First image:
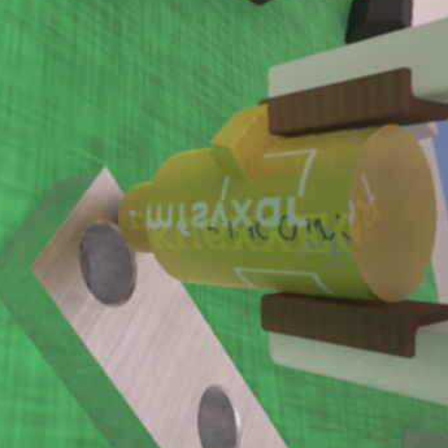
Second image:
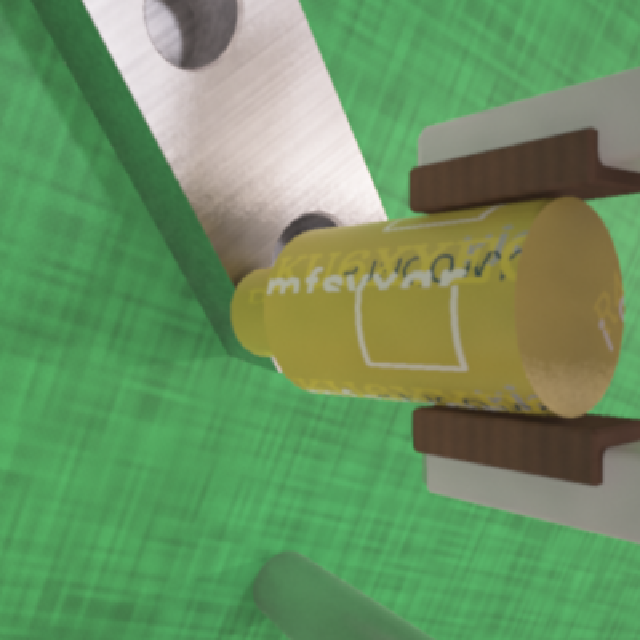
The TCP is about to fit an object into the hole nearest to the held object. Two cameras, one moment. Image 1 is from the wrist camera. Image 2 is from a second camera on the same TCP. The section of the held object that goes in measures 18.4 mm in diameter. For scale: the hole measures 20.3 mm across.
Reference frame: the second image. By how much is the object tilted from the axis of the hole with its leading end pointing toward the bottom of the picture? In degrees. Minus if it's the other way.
+11
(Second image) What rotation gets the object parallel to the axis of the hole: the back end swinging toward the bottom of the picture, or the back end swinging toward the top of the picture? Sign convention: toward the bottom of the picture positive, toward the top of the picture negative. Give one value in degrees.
+11
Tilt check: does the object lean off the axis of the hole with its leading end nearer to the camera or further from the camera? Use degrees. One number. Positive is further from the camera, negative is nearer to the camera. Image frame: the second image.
-7
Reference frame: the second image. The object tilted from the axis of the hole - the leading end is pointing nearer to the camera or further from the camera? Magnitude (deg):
nearer, 7 deg
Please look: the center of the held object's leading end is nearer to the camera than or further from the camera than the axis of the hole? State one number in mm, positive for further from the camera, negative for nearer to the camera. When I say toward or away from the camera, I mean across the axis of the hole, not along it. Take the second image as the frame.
-12.4
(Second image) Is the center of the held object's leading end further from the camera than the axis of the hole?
no
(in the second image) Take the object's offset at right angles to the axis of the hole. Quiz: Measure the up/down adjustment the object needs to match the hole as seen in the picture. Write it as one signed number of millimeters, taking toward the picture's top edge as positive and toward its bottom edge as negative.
+12.4 mm
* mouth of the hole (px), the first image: x=109, y=262
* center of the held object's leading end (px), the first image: x=142, y=217
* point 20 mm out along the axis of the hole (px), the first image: x=192, y=252
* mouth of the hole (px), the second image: x=312, y=261
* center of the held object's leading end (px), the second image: x=261, y=312
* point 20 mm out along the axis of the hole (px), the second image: x=402, y=269
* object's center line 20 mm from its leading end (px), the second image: x=356, y=310
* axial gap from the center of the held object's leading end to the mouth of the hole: 2.0 mm
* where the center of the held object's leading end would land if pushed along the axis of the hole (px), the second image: x=254, y=311
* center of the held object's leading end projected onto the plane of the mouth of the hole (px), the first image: x=135, y=219
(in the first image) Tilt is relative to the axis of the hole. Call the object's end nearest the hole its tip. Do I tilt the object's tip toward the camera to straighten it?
Yes.
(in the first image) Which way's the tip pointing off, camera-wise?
Away from the camera.
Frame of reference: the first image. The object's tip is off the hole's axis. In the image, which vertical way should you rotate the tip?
Down
